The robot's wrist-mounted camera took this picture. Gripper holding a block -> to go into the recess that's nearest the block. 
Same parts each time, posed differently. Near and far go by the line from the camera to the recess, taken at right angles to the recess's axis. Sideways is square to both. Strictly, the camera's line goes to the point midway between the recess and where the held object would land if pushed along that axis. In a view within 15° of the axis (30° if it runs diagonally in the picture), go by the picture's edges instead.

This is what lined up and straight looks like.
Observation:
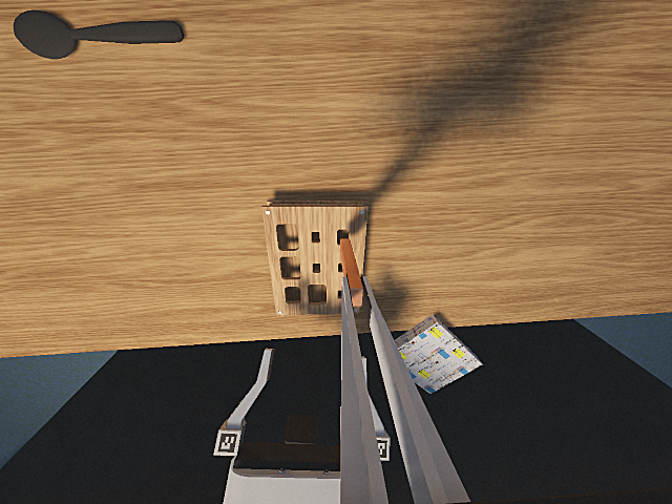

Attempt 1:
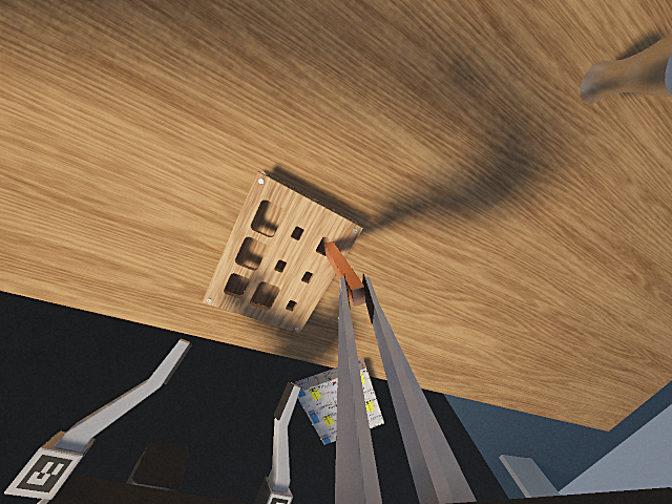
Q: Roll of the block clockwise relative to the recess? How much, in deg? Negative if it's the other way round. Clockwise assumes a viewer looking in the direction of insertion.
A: -40
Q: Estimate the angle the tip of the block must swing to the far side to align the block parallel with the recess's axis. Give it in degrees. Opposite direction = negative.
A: 4
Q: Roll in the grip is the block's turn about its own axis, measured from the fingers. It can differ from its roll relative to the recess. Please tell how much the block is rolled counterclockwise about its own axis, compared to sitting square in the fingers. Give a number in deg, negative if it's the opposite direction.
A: 10
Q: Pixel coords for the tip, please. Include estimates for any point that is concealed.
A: (329, 248)

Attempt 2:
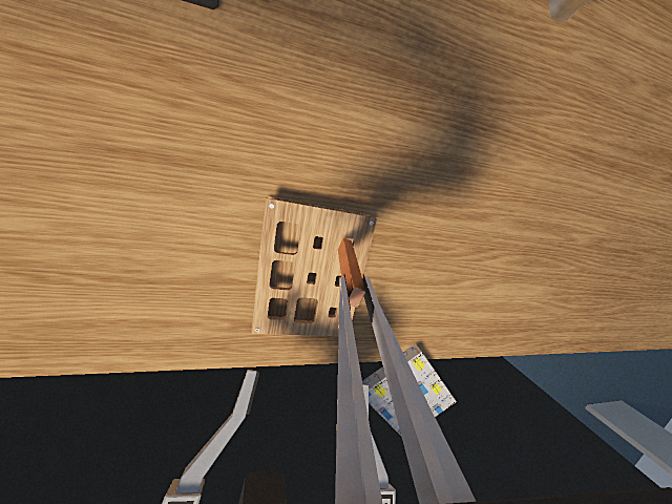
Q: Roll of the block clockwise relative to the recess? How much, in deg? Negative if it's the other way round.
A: 9
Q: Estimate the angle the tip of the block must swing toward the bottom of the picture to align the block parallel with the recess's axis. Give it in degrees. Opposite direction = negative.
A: 8
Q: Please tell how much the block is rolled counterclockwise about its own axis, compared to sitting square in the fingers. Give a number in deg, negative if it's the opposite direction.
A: -20
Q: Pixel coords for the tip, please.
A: (344, 245)

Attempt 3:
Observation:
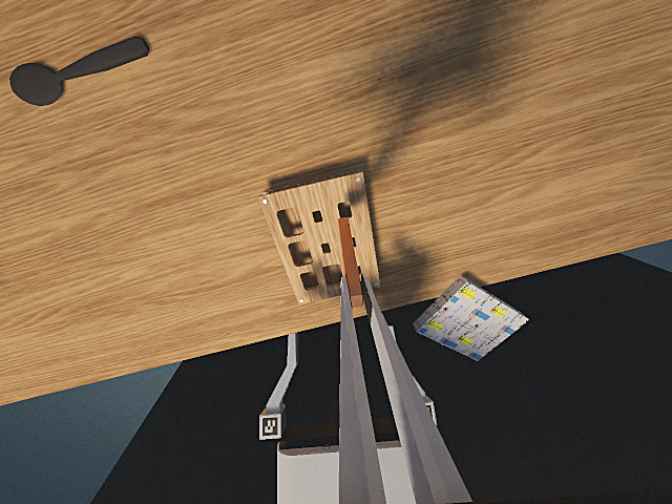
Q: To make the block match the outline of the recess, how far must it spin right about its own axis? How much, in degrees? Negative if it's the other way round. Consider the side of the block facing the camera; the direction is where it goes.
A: -5
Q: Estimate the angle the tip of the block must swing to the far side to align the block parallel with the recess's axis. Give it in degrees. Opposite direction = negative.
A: 20
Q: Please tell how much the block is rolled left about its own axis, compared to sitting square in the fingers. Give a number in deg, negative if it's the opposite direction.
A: 8
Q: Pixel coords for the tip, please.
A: (343, 223)

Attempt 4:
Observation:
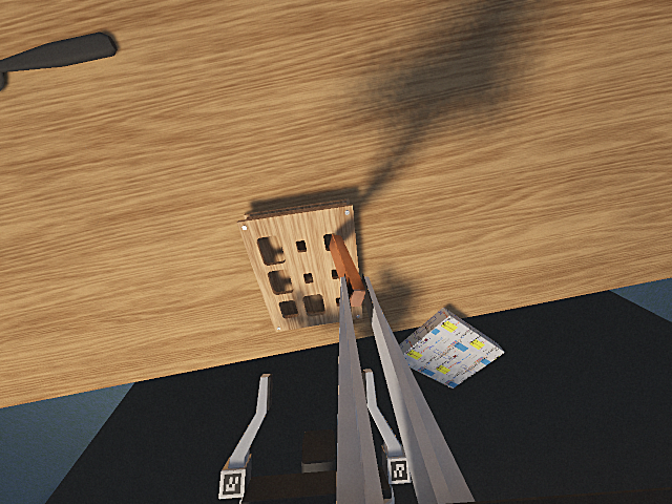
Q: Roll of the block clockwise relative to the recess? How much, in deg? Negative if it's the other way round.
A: 20
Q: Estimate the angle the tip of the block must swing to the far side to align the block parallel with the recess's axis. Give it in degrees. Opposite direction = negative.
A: 4
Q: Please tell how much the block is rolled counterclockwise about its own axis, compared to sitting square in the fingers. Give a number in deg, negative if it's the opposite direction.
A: -12
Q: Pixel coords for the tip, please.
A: (335, 241)

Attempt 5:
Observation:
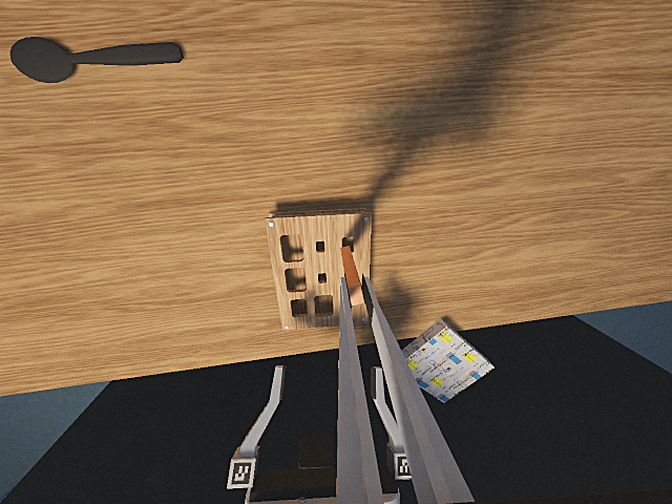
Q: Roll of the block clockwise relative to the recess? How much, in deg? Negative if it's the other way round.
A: -11
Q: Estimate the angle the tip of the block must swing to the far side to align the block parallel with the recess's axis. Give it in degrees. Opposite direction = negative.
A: -5
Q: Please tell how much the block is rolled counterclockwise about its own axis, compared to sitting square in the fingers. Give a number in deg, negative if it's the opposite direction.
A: 13
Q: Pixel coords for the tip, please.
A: (346, 253)

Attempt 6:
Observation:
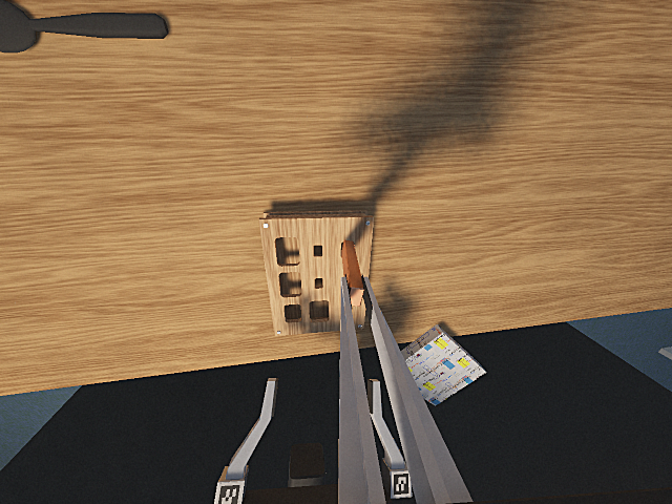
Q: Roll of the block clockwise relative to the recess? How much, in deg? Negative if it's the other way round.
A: 9
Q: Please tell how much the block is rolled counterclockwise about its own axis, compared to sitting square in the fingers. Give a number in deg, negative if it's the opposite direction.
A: -9
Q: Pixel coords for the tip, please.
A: (347, 247)

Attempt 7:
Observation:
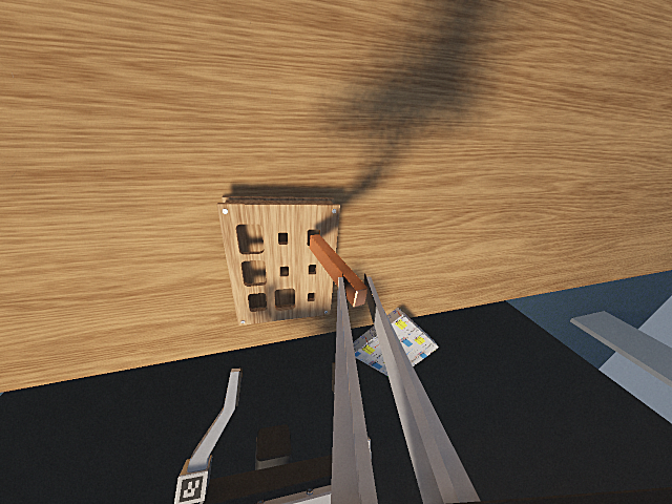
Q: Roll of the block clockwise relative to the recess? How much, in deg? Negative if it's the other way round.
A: 2
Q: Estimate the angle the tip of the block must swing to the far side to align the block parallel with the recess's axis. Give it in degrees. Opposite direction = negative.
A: 7
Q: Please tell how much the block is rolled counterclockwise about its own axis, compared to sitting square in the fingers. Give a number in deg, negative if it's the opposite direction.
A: -6
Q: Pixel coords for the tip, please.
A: (314, 241)
